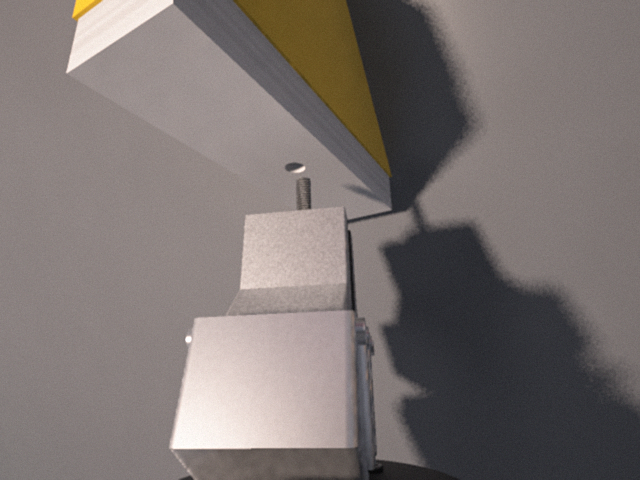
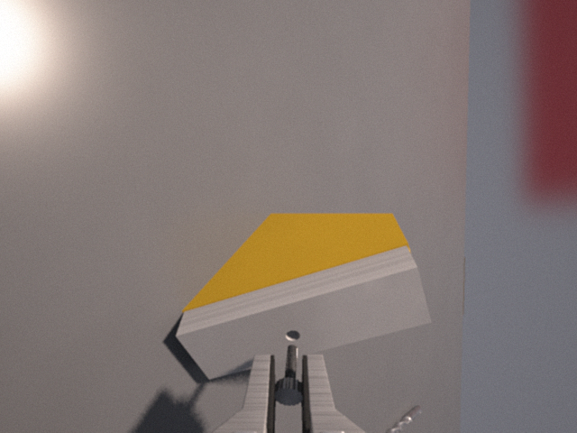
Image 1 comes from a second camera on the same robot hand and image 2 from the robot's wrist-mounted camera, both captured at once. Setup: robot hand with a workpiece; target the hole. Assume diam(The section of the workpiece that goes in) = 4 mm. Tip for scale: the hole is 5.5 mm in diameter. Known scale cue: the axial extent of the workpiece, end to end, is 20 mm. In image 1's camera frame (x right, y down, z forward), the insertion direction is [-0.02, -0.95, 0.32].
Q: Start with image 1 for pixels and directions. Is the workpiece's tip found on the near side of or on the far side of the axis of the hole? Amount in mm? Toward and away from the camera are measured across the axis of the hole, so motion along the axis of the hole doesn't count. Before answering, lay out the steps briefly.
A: Image 1: tip at (303, 179), hole at (294, 167)
Image 2: tip at (292, 347), hole at (293, 335)
Let g be the gap along the axis, d the offset away from image 1's camera, and s the offset to the right in image 1
s ≈ 2.2 mm
In image 1 it looks 3.1 mm out along the axis: 0.88 g + 0.48 d - 0.01 s = 3.1
In image 2 it looks -0.1 mm across the axis (right is positive): -0.98 d - 0.22 s = -0.1
Solving: g = 3.8 mm, d = -0.4 mm
So: near side, 0.4 mm
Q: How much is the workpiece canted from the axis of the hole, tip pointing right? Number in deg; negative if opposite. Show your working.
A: Tip at (303, 179)
10 mm back along its center line: (304, 216)
If it were straight, that would be at (303, 215)
The difference has a component of 0.6 px right
At about 3.94 px/mm, that's 0.6 / 3.94 = 0.2 mm
Its rear end leans asin(0.2 / 10) = 1° that way, so its tip points left
So: -1
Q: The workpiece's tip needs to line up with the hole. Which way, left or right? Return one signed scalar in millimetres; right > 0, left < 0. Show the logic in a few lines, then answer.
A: Tip at (303, 179), hole at (294, 167)
Gap along the axis ≈ 3.7 mm
Pushed straight in, it lands at (303, 167)
Its miss has a component of 8.5 px right
Scale that way ≈ 3.79 px/mm
Offset = 8.5 / 3.79 = 2.2 mm
So: -2.2
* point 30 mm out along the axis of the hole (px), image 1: (294, 278)
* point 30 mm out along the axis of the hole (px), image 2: (294, 413)
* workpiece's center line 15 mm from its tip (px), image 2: (289, 384)
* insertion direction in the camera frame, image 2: [0.00, -0.50, 0.87]
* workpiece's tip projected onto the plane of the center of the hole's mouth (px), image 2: (292, 339)
